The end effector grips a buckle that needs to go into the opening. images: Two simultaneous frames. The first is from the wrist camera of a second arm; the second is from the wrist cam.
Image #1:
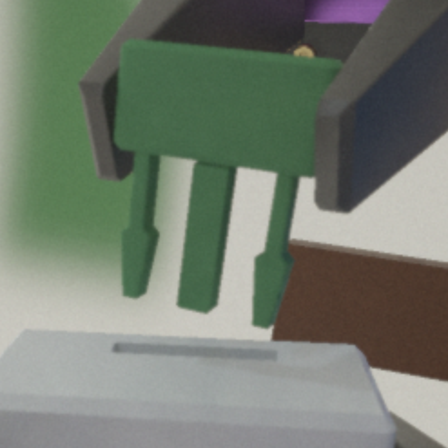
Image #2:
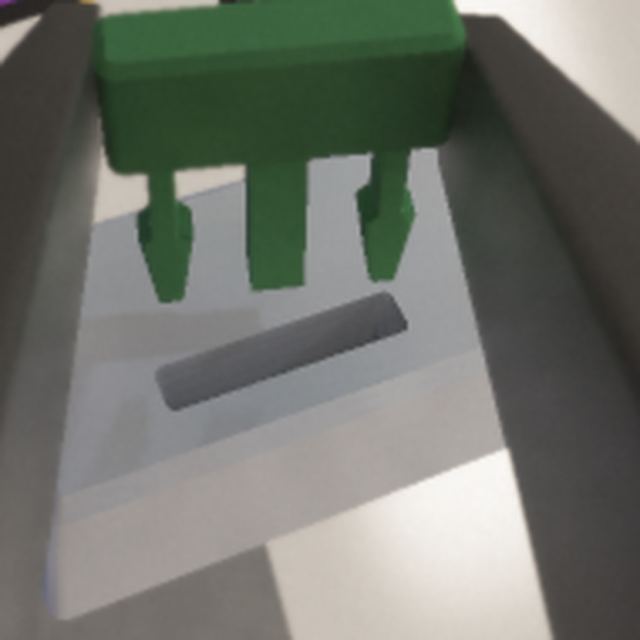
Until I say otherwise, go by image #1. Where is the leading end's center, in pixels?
(196, 308)
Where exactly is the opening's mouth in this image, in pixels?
(195, 351)
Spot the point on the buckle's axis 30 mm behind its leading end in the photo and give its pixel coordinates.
(224, 101)
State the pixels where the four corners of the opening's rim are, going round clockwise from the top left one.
(114, 341), (279, 350), (280, 361), (110, 352)
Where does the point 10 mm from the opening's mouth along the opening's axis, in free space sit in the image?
(197, 291)
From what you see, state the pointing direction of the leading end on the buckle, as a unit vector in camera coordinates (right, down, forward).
[-0.09, 0.91, 0.40]
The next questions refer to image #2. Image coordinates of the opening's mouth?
(283, 348)
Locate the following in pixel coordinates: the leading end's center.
(274, 272)
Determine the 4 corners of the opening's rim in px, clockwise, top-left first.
(151, 369), (388, 289), (411, 329), (169, 413)
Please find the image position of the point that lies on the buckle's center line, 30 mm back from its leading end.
(276, 76)
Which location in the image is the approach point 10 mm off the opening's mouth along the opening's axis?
(294, 294)
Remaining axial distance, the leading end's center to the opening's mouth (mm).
8.4 mm
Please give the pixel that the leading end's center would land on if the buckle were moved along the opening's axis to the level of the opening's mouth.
(267, 318)
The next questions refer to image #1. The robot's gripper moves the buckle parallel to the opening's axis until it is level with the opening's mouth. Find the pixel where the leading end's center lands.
(194, 359)
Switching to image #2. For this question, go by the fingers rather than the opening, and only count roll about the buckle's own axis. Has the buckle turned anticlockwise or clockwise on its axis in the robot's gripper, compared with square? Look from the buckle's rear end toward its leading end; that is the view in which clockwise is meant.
anticlockwise
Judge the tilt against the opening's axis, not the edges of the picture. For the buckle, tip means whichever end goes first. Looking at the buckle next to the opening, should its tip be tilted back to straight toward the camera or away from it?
Its tip should be tilted back toward the camera.
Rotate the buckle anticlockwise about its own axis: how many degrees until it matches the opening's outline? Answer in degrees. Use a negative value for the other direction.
17.0
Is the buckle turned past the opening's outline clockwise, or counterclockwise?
clockwise
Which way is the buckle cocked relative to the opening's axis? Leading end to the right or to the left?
right
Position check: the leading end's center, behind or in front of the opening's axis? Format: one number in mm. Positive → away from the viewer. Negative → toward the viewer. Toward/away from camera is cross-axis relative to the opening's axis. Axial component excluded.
3.1
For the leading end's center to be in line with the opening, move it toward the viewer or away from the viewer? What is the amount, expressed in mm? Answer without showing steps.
toward, 3.1 mm
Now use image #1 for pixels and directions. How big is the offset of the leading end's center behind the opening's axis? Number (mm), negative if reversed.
-3.8
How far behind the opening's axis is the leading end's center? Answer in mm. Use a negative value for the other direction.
-3.8
